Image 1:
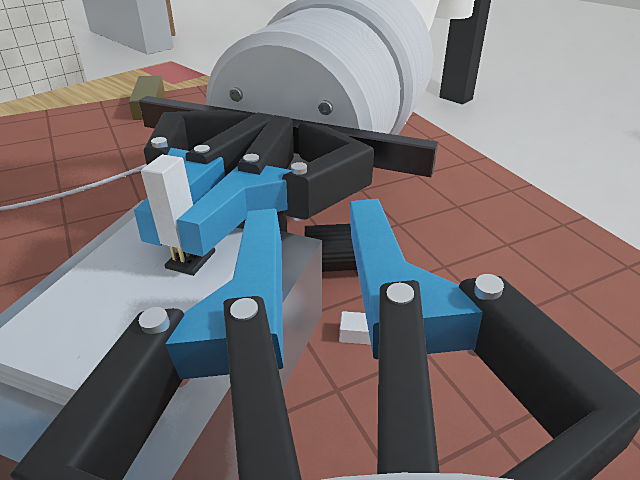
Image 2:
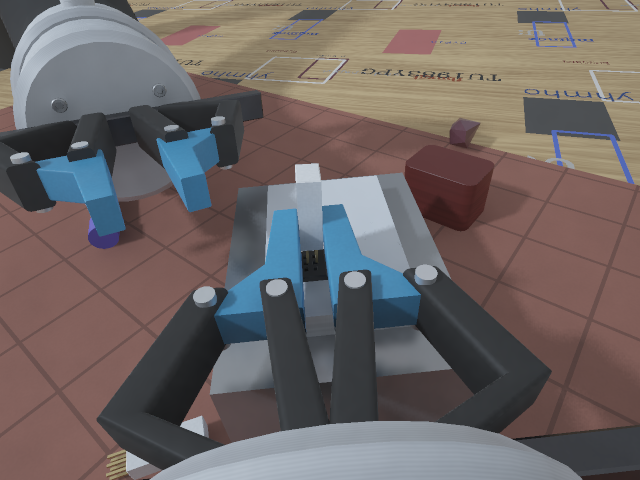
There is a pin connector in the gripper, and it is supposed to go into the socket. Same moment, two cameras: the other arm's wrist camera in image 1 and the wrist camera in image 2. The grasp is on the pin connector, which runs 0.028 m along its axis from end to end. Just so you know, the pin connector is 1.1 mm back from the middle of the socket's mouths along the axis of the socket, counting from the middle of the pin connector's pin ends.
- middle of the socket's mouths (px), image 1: (190,254)
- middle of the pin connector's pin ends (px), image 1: (184,254)
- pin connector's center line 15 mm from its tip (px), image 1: (172,208)
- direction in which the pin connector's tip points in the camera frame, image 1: [0.03, 0.81, 0.59]
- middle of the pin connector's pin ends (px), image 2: (311,255)
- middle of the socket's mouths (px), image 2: (310,262)
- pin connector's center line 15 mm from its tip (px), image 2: (309,213)
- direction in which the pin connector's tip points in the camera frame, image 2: [0.02, 0.77, 0.63]
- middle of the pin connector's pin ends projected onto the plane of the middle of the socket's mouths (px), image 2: (312,258)
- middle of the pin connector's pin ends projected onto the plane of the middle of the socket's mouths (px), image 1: (184,257)

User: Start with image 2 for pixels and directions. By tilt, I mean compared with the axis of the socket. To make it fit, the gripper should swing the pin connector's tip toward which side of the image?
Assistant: Right

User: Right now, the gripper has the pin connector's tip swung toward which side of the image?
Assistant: Left

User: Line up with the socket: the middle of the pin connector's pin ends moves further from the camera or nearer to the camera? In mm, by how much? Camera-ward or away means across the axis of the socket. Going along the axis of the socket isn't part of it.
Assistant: 2 mm nearer

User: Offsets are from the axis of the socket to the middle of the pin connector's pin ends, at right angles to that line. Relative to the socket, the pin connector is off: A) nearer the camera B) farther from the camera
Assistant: B

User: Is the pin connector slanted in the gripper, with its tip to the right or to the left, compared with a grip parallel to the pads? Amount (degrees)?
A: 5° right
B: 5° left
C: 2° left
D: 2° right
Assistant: C

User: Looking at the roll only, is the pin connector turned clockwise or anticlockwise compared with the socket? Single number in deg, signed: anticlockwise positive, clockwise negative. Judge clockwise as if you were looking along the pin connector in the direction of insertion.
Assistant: 0

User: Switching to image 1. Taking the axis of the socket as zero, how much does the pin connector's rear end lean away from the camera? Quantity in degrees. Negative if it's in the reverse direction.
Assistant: 1
